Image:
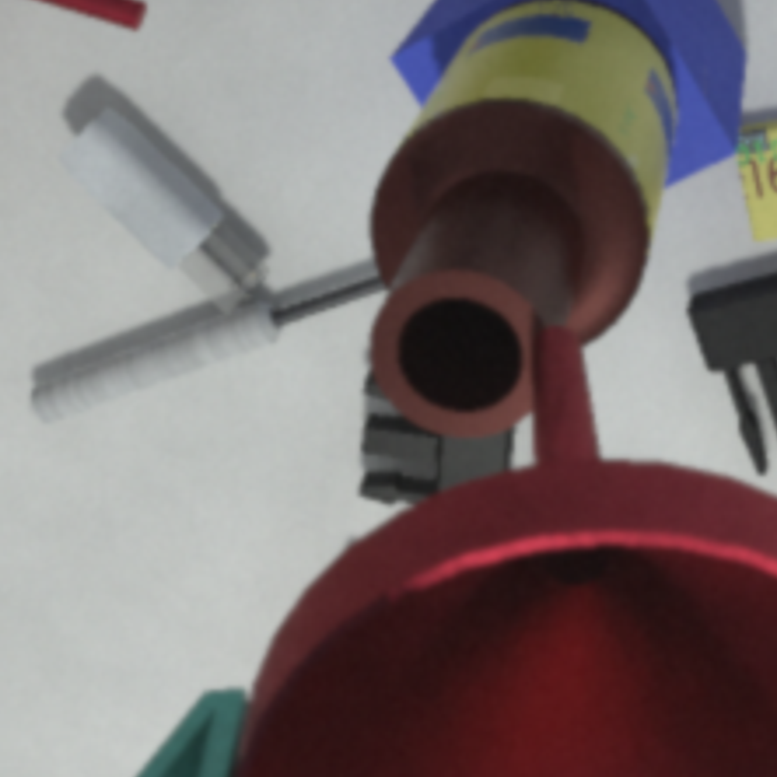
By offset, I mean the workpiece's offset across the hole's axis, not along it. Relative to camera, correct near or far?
Far
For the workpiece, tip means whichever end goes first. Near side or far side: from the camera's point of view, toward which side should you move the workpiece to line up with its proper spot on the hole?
Far side
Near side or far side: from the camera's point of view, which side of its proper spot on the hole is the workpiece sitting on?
Near side
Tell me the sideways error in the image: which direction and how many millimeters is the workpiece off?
Right, 10 mm
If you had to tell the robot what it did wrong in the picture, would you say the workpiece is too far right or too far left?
I'd say it's too far right.
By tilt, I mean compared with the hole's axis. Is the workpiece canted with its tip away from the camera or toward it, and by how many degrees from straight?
Tip away from the camera, 4°
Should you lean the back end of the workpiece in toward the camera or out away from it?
away
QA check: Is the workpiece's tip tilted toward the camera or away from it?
The tip is tilted 4° away from the camera.
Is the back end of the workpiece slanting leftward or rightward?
It slants rightward.
